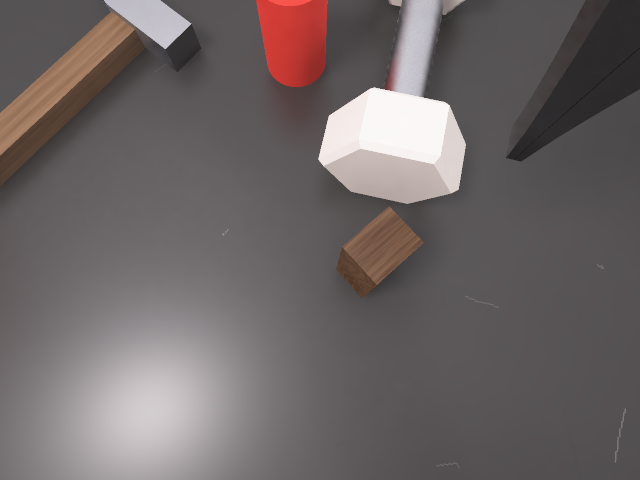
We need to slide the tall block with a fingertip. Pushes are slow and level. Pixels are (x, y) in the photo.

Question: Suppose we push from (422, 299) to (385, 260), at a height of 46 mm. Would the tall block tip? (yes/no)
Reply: yes

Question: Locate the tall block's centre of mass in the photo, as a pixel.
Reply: (373, 257)
